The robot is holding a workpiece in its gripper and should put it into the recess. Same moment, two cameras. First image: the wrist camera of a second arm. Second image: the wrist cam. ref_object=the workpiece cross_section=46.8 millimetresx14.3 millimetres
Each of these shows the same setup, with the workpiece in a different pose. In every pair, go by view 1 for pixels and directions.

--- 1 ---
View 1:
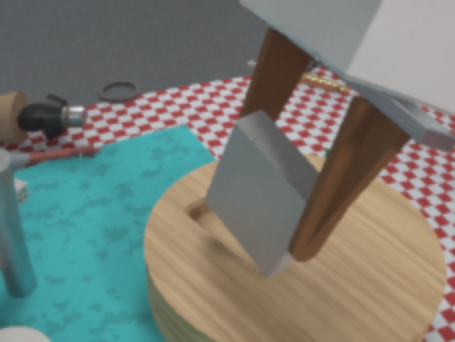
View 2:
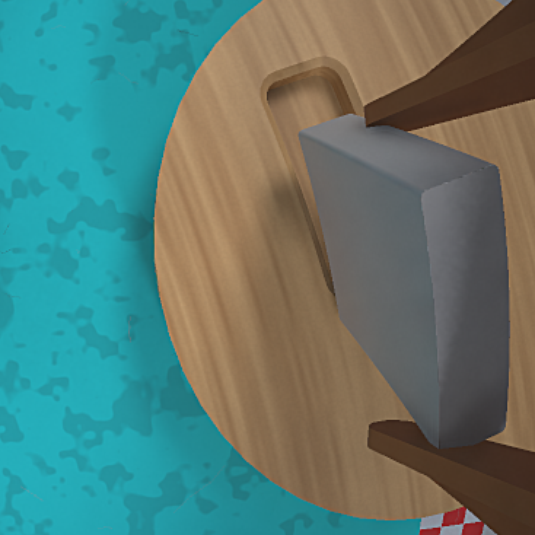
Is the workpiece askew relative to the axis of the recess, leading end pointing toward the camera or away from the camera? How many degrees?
Away, 15 degrees
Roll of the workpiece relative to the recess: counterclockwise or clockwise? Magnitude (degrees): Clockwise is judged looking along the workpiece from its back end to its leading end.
0 degrees

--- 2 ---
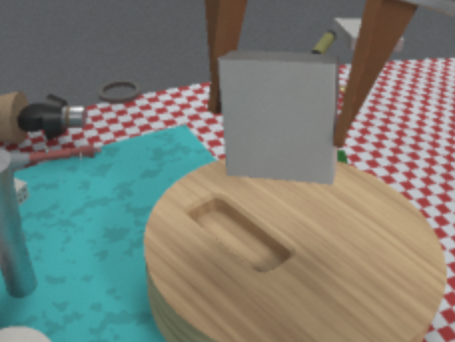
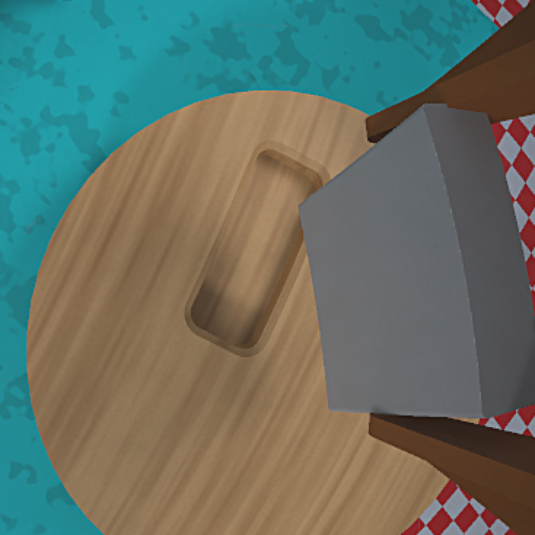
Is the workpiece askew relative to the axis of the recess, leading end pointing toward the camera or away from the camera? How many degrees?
Toward, 9 degrees
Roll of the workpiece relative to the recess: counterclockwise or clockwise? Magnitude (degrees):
Counterclockwise, 33 degrees

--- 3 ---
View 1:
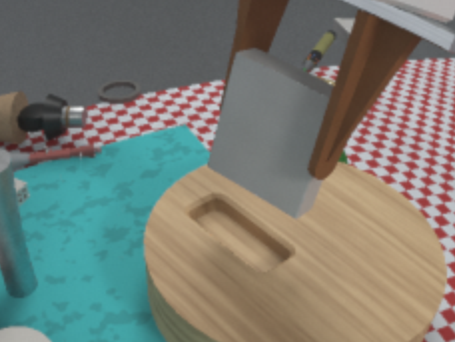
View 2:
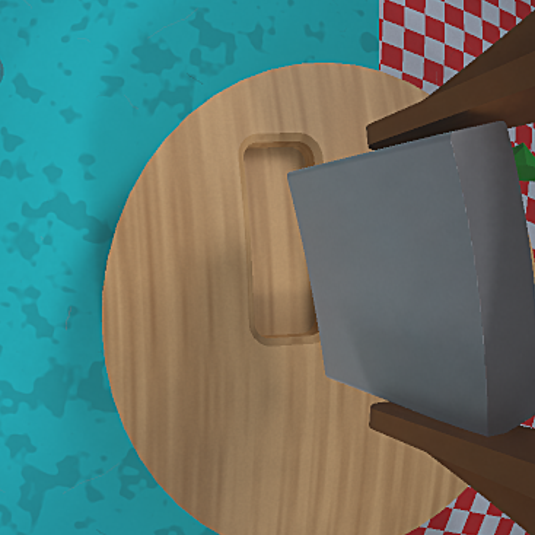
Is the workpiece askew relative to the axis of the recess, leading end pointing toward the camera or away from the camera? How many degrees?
Toward, 6 degrees
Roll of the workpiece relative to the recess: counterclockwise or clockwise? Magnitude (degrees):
Counterclockwise, 12 degrees
